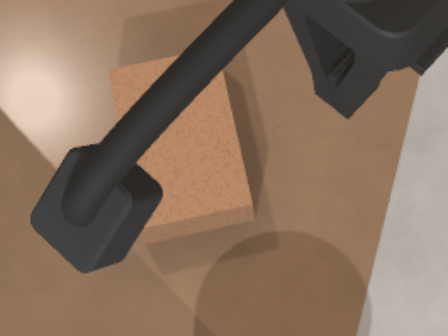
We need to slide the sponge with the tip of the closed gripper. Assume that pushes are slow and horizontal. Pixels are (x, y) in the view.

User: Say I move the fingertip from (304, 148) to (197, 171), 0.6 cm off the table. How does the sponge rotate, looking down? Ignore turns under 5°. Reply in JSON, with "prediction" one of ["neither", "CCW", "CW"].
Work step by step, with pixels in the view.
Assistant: In the view, it goes mostly left.
The center of mass is at (181, 144). Projected to the push's height, it's at (182, 149).
The push's line passes below the center of mass.
Pushing left, below the center of mass, turns it clockwise.
Answer: {"prediction": "CW"}
